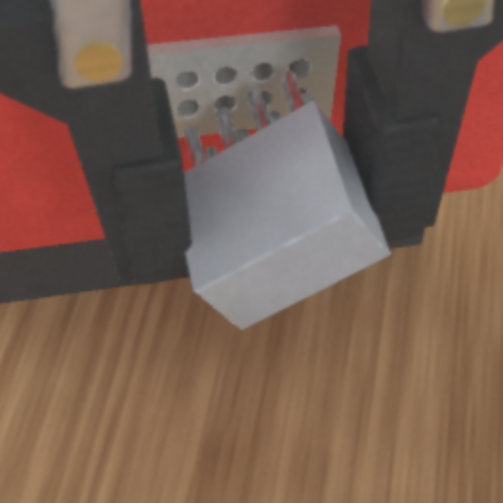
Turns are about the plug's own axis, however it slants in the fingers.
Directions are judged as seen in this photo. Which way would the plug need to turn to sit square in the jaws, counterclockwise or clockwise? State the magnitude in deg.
Clockwise, 28 deg
